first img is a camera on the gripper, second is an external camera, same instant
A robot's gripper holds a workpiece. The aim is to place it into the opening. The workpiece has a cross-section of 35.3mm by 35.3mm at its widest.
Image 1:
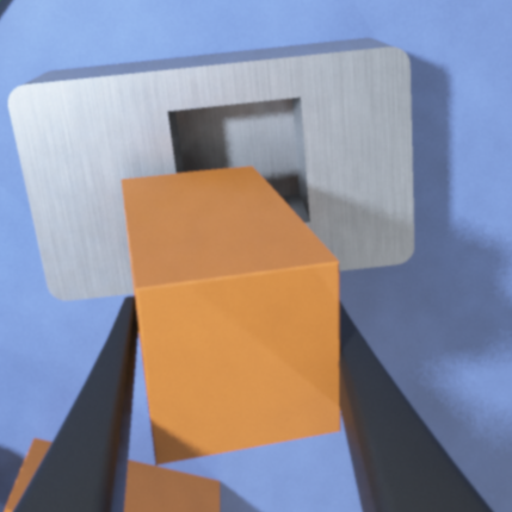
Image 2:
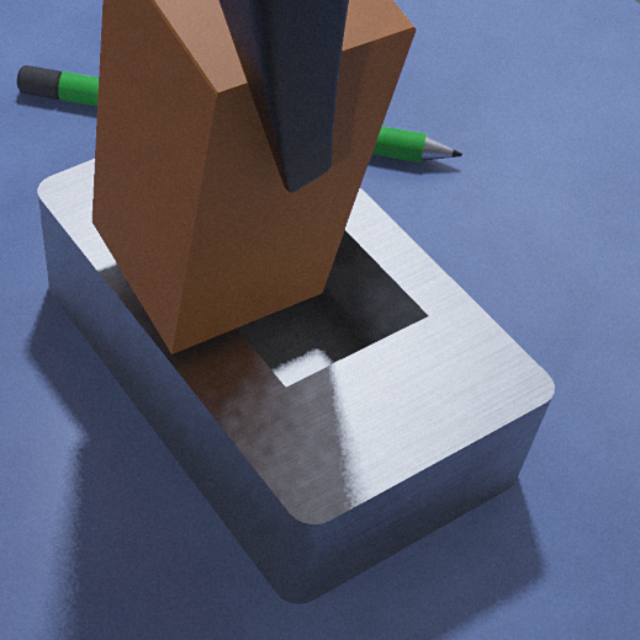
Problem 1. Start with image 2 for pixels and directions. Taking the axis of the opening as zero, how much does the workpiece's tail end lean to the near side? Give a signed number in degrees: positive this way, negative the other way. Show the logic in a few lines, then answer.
If it were straight, the workpiece would be seen about 45° from end-on
It's seen about 37° from end-on
Its tail end leans 45 - 37 = 8° to the near side, so its leading end points to the far side
=> 8

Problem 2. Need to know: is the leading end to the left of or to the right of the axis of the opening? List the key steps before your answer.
Leading end at (206, 258), opening at (307, 294)
Gap along the axis ≈ 5.4 mm
Pushed straight in, it lands at (205, 276)
Its miss has a component of 103.3 px left
Scale that way ≈ 4.77 px/mm
Offset = 103.3 / 4.77 = 21.7 mm
=> Left

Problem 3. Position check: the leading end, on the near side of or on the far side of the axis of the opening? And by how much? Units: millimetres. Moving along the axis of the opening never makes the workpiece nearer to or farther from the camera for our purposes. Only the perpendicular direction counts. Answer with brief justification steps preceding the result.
Image 2: leading end at (206, 258), opening at (307, 294)
Image 1: leading end at (192, 233), opening at (241, 168)
Let g be the gap along the axis, d the offset away from image 2's camera, and s the offset to the right in image 2
s ≈ -21.6 mm
In image 2 it looks 4.6 mm out along the axis: 0.69 g + 0.73 d + 0.05 s = 4.6
In image 1 it looks 16.3 mm out along the axis: 0.27 g - 0.6 d - 0.76 s = 16.3
Solving: g = 5.4 mm, d = 2.6 mm
=> Far side, 2.6 mm

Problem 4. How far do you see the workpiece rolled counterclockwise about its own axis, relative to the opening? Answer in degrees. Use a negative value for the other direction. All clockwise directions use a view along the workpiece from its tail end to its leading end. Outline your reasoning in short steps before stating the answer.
Across its leading end, its midline runs from (130, 287) to (279, 230)
Matched to the opening, that would run from (132, 290) to (276, 227)
So it's rolled about 3° clockwise
=> -3
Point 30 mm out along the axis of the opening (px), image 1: (245, 202)
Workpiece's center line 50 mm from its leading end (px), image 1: (224, 313)
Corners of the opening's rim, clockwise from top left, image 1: (167, 111), (300, 97), (310, 222), (184, 235)
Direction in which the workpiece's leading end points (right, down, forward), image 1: [-0.22, -0.29, 0.93]
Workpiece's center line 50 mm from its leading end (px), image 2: (241, 82)
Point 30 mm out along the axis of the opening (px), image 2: (323, 184)
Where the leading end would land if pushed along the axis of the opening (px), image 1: (193, 226)

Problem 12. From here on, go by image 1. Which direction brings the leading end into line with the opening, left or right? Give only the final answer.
Right

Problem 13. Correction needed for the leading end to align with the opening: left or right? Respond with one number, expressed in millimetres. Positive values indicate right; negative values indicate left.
13.2
